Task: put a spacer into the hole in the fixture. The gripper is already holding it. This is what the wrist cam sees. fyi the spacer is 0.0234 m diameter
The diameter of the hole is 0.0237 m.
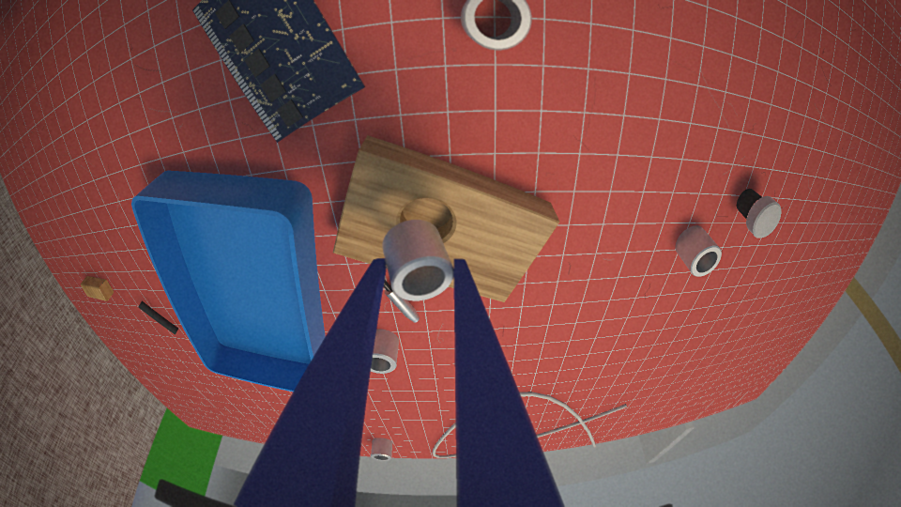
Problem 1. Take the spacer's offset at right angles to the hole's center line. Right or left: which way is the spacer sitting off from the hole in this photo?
left

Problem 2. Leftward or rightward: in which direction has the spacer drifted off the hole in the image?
Leftward

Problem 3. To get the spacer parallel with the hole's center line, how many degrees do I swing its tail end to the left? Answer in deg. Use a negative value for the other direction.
17.3

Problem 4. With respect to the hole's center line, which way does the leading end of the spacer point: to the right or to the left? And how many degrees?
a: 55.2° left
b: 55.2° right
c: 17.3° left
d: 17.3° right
c

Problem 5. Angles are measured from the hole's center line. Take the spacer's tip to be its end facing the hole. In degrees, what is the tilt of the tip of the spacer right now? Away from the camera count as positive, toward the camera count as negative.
-4.9°

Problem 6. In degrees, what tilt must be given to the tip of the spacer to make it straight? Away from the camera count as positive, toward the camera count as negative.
+4.9°
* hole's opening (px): (426, 223)
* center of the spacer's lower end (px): (411, 242)
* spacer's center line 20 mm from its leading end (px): (423, 279)
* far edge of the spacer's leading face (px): (408, 263)
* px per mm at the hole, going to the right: 2.3
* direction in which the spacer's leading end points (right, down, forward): [-0.29, -0.68, 0.67]
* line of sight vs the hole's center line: 33.5°

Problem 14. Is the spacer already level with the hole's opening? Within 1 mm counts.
no
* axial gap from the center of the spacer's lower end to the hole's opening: 16.2 mm
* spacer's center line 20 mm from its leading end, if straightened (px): (406, 276)
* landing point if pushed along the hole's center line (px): (414, 220)
